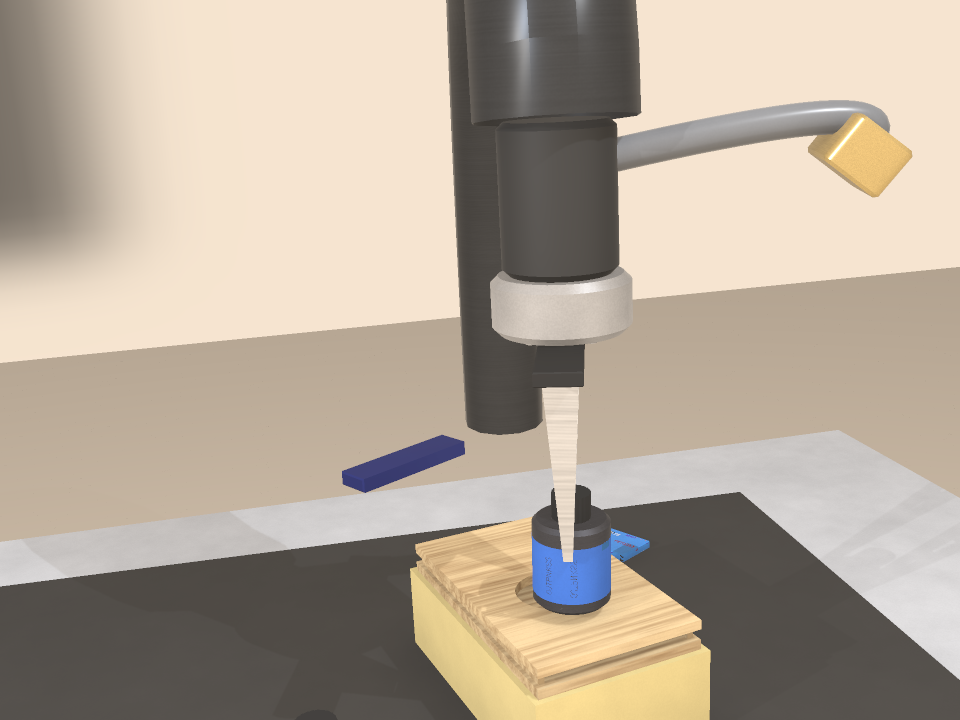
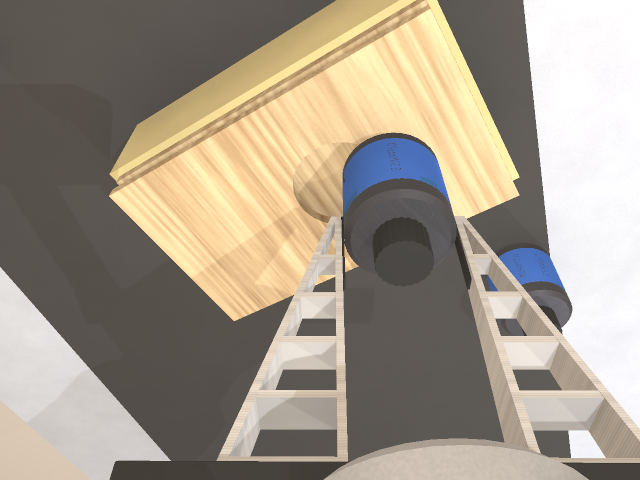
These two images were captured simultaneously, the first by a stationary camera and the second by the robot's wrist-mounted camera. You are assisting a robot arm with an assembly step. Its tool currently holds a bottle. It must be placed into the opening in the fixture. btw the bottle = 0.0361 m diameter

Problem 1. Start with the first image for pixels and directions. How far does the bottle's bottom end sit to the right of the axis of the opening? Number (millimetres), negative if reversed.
8.0
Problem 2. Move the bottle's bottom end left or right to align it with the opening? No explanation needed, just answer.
left
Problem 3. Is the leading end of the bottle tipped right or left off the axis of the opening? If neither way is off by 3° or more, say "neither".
neither
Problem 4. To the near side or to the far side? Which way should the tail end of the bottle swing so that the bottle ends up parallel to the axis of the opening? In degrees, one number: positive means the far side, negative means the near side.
0
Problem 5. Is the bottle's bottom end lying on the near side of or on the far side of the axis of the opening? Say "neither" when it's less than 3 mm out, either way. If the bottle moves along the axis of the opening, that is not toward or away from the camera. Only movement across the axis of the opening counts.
near side
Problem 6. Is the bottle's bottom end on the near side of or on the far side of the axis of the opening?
near side
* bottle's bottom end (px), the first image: (571, 597)
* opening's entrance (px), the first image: (554, 589)
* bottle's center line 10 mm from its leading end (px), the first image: (571, 578)
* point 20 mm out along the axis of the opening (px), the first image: (553, 551)
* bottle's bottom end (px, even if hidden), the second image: (390, 173)
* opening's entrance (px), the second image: (341, 185)
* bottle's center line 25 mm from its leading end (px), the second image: (396, 211)
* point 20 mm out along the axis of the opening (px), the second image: (342, 215)
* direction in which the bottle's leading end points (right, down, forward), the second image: [0.02, -0.61, 0.79]
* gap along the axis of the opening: 5.3 mm
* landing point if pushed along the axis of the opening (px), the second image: (389, 166)
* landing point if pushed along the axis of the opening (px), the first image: (572, 608)
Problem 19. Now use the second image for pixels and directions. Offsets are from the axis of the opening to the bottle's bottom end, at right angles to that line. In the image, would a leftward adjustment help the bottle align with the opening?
Yes
